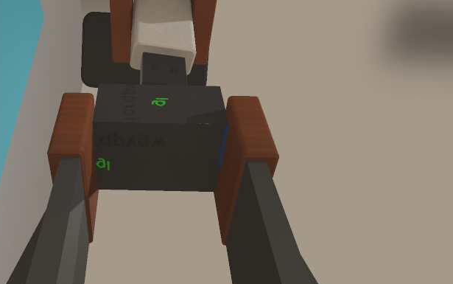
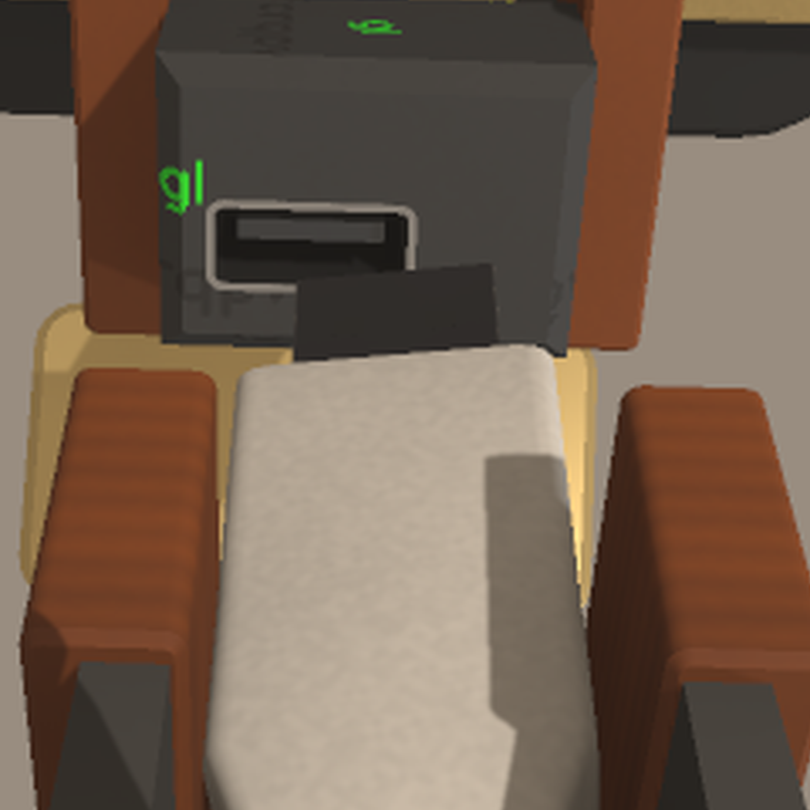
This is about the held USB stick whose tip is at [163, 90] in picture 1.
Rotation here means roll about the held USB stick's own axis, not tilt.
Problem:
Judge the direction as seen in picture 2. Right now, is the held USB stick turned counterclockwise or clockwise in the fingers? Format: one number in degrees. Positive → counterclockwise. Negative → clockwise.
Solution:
8
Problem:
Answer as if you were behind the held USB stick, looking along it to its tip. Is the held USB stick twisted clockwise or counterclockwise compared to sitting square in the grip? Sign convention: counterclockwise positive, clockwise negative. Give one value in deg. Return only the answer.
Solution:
8
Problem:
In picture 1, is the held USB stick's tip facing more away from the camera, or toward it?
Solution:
toward
